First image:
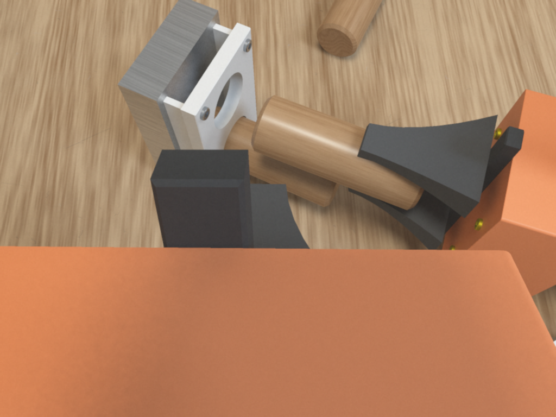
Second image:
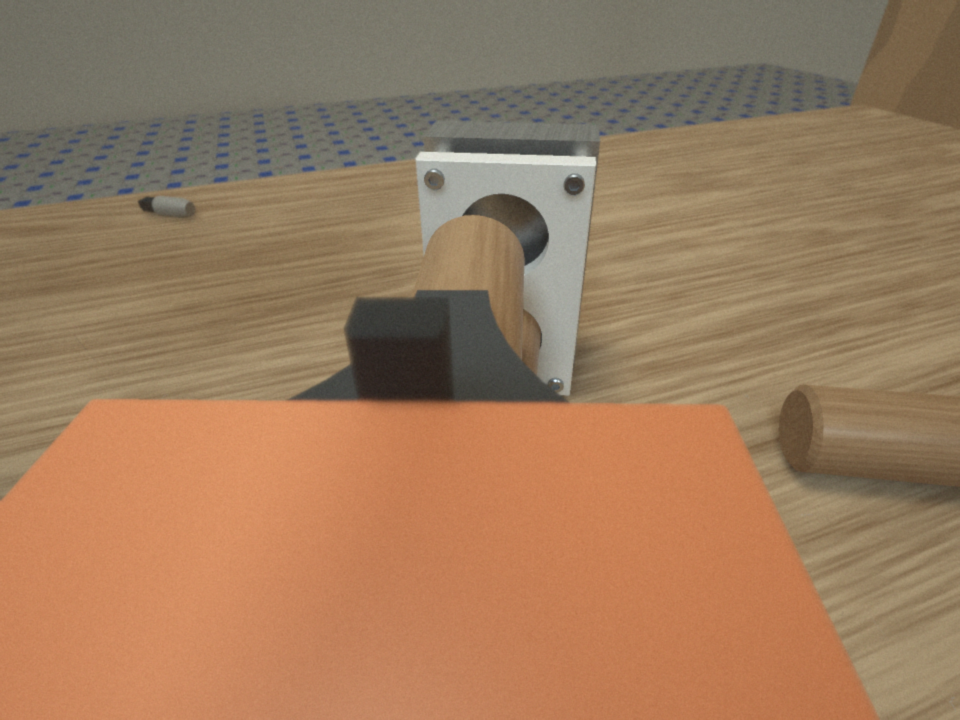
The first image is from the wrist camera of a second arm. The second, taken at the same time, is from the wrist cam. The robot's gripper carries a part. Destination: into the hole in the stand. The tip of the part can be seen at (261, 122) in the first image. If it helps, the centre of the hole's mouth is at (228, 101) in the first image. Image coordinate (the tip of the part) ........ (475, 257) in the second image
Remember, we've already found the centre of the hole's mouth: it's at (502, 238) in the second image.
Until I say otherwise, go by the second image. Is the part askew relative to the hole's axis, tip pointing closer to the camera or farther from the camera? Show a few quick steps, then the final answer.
If it were straight, the part would be seen about 28° from end-on
It's seen about 31° from end-on
Its rear end leans 31 - 28 = 3° farther from the camera, so its tip points closer to the camera
Answer: closer
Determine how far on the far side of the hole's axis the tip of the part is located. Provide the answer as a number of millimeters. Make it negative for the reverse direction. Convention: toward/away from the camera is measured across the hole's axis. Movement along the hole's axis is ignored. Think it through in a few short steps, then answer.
The second image: tip at (475, 257), hole at (502, 238)
The first image: tip at (261, 122), hole at (228, 101)
Let g be the gap along the axis, d the offset away from the second image's camera, and s the offset to the right in the second image
s ≈ -6.1 mm
In the second image it looks 6.9 mm out along the axis: 0.43 g + 0.9 d + 0.04 s = 6.9
In the first image it looks 17.1 mm out along the axis: 0.94 g + 0.23 d + 0.23 s = 17.1
Solving: g = 20.1 mm, d = -1.7 mm
Answer: -1.7
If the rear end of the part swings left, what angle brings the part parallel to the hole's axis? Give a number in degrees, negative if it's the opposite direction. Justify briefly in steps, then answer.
Tip at (475, 257)
10 mm back along its center line: (472, 276)
If it were straight, that would be at (469, 274)
The difference has a component of 3.0 px right
At about 3.78 px/mm, that's 3.0 / 3.78 = 0.8 mm
Its rear end leans asin(0.8 / 10) = 5° that way, so its tip points left
Answer: +5
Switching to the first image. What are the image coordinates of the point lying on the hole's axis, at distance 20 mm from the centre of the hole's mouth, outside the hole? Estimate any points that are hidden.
(266, 116)
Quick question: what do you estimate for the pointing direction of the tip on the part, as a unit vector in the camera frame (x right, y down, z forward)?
[-0.93, -0.37, 0.09]
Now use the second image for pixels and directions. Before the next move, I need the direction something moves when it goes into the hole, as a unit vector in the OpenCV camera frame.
[0.14, -0.60, 0.78]
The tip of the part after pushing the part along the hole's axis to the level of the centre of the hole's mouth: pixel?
(485, 228)
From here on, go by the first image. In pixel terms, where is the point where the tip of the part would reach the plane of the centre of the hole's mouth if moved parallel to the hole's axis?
(222, 106)
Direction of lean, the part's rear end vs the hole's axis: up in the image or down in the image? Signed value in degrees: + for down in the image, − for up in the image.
-2
